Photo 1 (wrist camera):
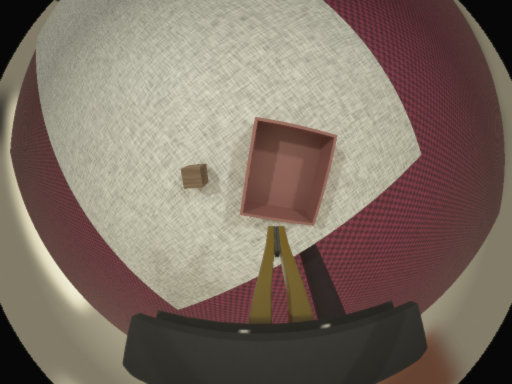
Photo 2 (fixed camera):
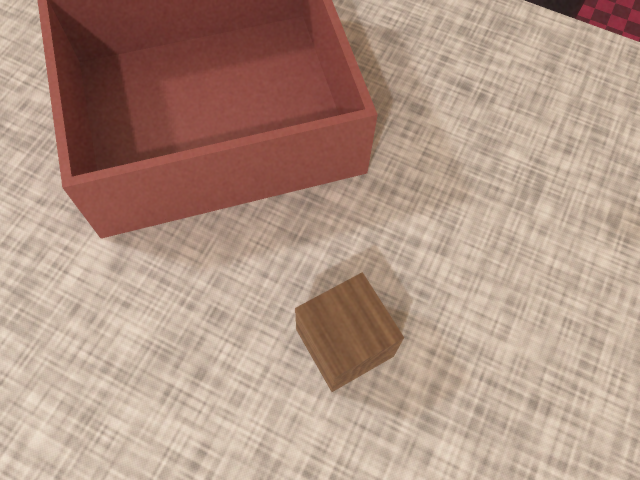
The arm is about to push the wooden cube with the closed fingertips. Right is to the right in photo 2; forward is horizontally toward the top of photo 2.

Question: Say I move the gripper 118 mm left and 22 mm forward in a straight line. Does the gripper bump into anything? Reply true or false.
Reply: false
